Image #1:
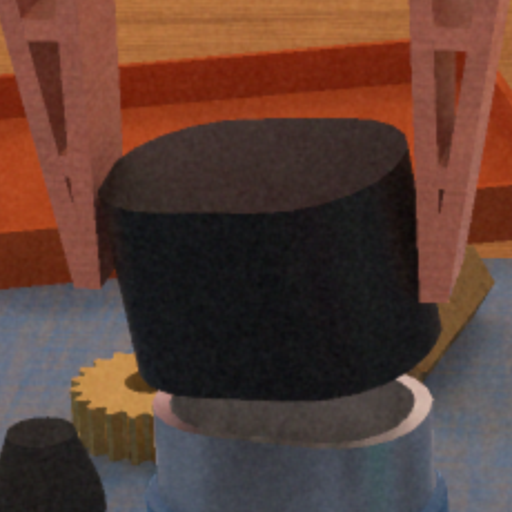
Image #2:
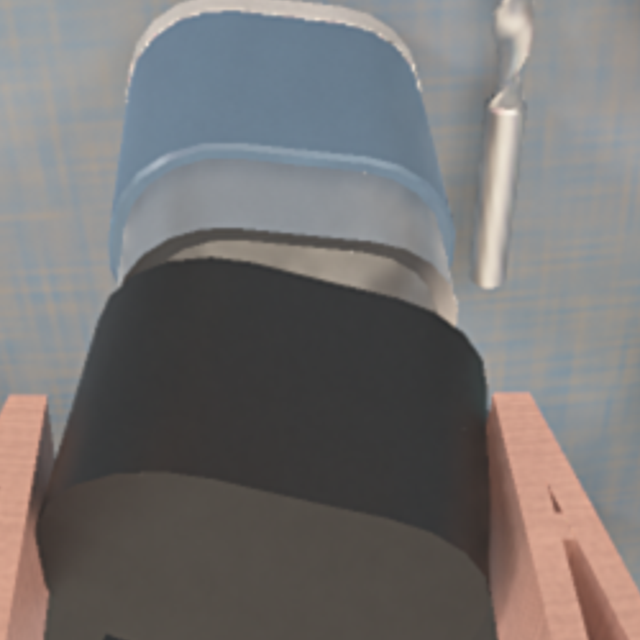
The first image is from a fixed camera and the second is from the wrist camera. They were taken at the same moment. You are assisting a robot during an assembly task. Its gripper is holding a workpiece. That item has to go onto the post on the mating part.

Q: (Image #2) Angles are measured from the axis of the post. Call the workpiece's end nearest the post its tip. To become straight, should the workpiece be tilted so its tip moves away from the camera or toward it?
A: It should be tilted so its tip moves away from the camera.
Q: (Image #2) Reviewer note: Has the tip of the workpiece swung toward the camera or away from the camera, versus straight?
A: The tip has swung 3° toward the camera.
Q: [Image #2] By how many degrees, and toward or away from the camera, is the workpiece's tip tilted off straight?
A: 3 degrees, toward the camera.
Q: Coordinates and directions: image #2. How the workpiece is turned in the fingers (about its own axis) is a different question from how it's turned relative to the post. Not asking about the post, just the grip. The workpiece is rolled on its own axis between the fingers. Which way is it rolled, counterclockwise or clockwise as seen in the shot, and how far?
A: Clockwise, 12°
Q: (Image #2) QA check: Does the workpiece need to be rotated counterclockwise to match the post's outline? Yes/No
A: Yes
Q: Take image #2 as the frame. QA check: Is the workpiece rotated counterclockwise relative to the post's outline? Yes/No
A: No
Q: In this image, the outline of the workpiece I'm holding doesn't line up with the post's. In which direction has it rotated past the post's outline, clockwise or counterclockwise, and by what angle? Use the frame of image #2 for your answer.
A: Clockwise, 5°.
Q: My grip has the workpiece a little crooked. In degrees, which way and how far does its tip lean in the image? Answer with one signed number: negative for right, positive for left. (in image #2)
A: -8°
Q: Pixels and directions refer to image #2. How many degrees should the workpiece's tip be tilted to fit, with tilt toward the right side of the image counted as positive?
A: -8°
